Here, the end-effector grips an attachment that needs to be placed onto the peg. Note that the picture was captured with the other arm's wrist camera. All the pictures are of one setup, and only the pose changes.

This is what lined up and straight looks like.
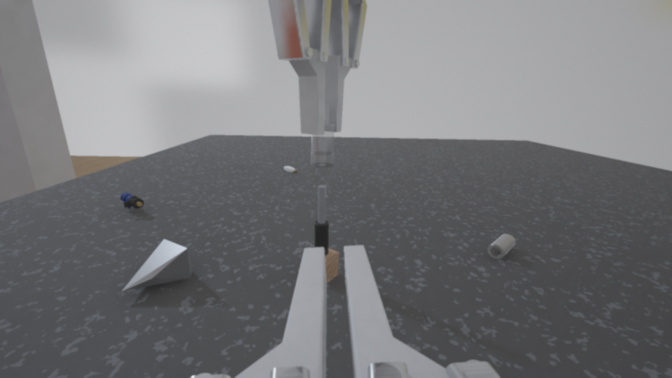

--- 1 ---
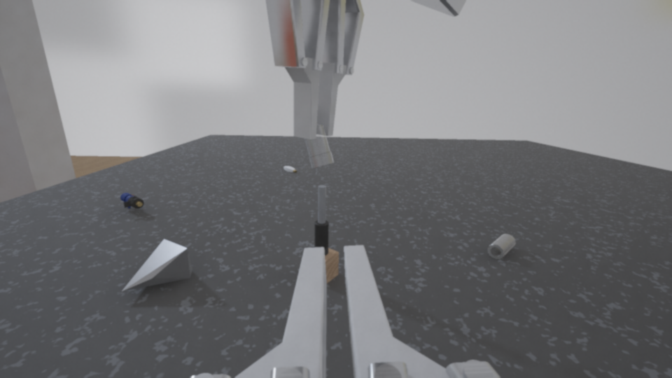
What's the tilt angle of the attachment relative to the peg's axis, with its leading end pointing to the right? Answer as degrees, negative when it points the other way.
16
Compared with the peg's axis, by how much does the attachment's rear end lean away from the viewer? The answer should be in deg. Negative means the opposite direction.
14
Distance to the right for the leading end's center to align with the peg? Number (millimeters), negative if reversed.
-1

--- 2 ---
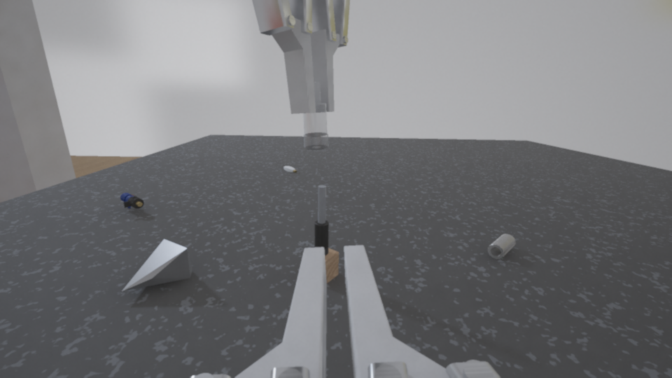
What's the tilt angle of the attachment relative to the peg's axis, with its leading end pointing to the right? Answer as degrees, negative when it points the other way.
3
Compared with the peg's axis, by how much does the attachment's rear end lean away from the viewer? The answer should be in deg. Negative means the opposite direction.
-3
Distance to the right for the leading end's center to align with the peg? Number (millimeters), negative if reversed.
4

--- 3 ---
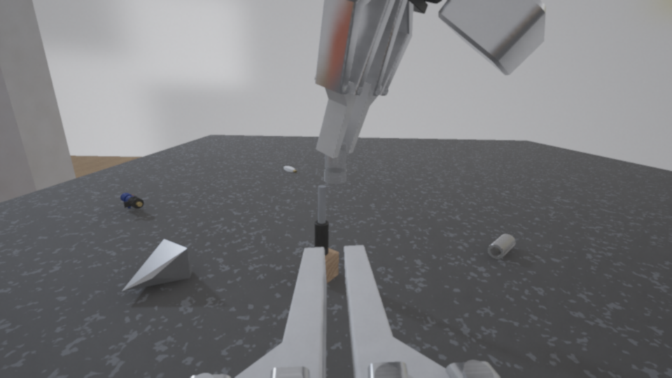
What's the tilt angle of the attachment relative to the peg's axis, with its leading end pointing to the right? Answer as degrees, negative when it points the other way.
0
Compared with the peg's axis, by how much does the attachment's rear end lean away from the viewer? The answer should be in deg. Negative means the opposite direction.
0
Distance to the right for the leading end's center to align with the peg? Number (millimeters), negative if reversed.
-9

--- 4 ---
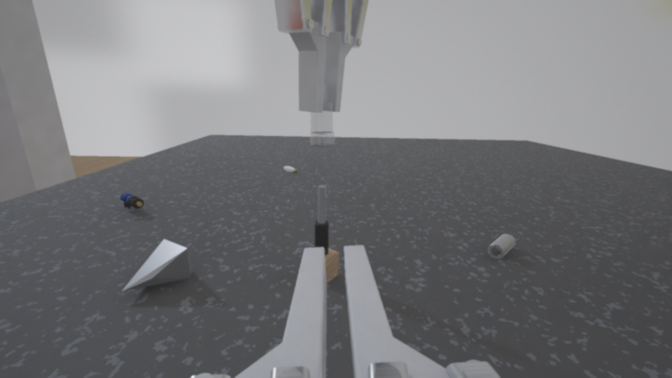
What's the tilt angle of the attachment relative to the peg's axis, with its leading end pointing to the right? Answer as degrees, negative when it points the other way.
3
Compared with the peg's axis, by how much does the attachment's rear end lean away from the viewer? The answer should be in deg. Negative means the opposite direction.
2
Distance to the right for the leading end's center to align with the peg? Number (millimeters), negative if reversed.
0

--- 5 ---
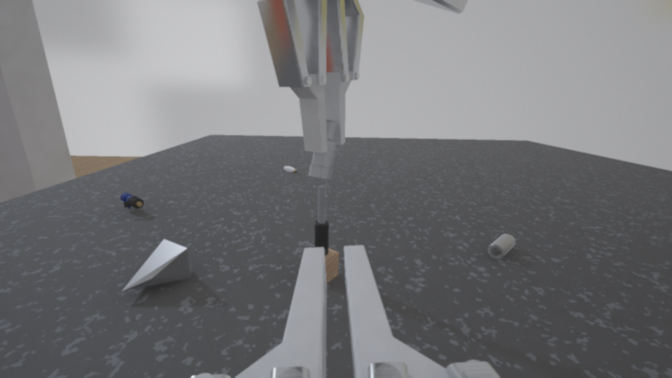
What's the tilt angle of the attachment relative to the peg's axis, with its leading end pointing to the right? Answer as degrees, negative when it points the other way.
-10
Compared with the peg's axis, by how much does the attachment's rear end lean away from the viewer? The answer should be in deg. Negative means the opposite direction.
16
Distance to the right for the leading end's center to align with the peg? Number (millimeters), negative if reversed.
2
